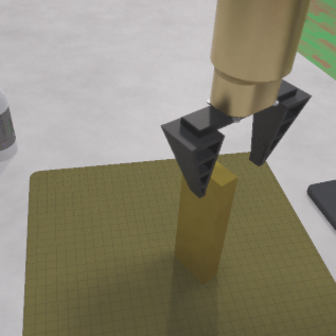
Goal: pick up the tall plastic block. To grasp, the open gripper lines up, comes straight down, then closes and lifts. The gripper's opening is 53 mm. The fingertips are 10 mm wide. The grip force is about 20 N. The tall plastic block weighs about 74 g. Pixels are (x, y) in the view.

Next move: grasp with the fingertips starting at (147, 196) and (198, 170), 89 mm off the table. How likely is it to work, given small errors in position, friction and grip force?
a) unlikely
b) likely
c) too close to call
c
